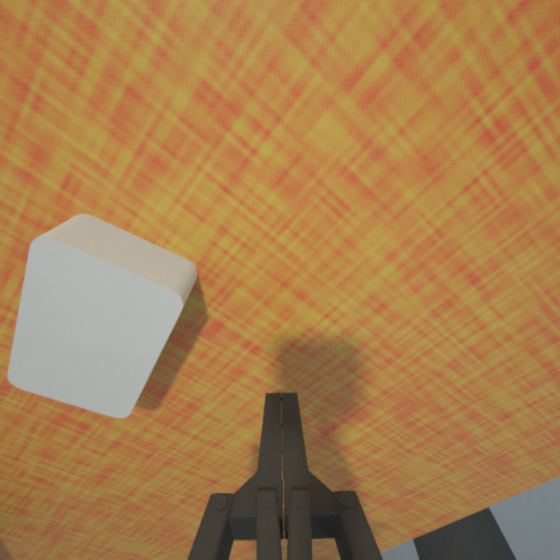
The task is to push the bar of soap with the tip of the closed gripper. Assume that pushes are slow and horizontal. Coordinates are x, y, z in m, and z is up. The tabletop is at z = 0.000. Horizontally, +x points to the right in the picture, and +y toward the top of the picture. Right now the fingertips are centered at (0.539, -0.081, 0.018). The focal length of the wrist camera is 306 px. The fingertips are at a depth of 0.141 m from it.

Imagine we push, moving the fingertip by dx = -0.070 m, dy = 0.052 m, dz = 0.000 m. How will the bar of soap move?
It slides, and turns counterclockwise by about 35° (seen from above).
